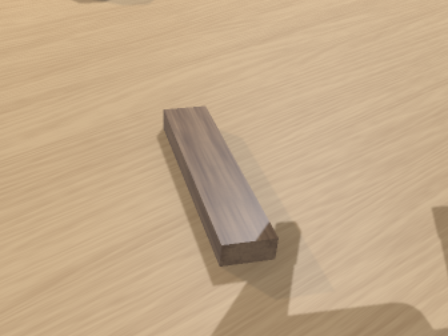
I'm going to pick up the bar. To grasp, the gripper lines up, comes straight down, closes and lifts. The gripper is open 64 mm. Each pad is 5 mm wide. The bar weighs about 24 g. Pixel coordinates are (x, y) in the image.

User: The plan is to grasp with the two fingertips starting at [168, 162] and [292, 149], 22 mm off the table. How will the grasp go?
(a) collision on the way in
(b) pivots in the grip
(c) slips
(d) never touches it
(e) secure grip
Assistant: d
